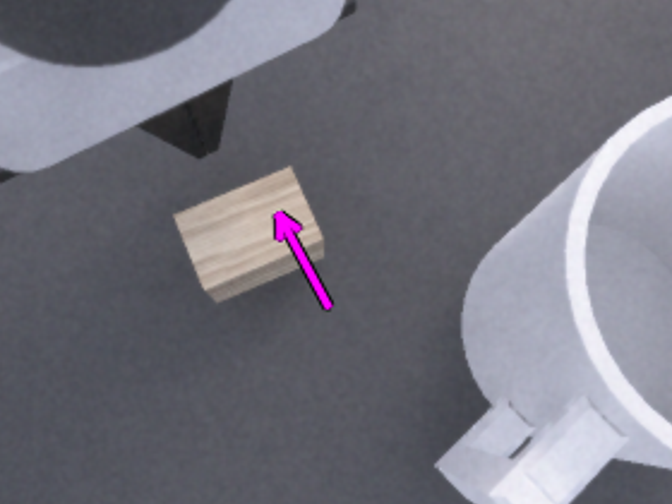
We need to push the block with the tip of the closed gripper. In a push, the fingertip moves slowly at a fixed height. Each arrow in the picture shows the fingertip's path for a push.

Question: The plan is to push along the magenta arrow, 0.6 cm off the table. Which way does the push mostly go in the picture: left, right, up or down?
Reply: up

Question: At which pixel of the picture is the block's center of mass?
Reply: [252, 237]

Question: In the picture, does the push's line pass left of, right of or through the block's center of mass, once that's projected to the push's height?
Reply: Right of it

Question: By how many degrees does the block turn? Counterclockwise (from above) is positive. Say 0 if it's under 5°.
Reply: 36
